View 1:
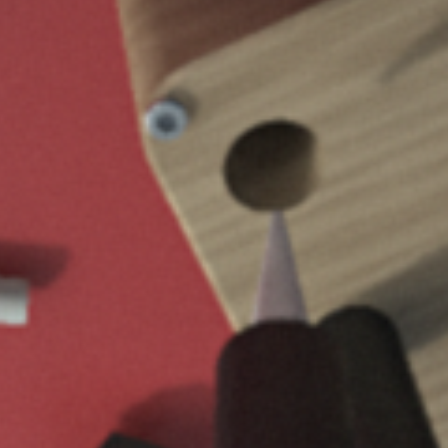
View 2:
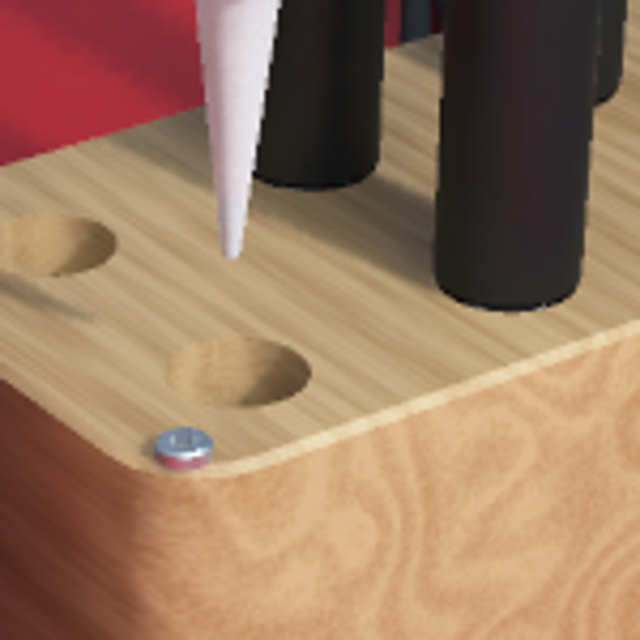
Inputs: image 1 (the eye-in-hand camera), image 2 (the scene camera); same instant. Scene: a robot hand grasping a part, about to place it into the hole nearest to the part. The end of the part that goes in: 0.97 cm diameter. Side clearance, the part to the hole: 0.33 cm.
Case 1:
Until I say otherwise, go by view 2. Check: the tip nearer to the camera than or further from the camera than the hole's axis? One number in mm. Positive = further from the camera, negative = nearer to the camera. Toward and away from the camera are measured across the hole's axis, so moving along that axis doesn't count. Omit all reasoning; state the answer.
-2

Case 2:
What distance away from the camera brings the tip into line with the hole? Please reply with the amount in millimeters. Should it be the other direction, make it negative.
+2

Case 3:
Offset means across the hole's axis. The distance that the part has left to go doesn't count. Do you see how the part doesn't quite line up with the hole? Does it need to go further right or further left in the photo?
It needs to go further right.

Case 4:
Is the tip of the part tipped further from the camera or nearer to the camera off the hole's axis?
Further
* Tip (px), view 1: (277, 216)
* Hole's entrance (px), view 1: (274, 167)
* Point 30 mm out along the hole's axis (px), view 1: (308, 280)
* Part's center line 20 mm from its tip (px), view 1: (279, 295)
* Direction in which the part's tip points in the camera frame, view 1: [0.00, -0.70, 0.71]
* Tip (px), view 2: (230, 253)
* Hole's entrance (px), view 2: (237, 372)
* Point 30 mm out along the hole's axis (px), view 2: (239, 116)
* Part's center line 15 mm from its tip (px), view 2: (233, 132)
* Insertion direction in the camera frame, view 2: [0.02, 0.78, 0.62]
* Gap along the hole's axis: 15 mm
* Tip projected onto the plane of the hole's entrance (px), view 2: (229, 382)
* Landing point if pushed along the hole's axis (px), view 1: (261, 160)

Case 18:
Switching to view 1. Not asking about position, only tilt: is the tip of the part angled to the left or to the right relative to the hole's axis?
Right

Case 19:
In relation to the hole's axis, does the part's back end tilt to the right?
No

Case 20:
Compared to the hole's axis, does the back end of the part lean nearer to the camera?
Yes

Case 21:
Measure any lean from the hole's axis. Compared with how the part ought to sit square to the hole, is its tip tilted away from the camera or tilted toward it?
Away from the camera
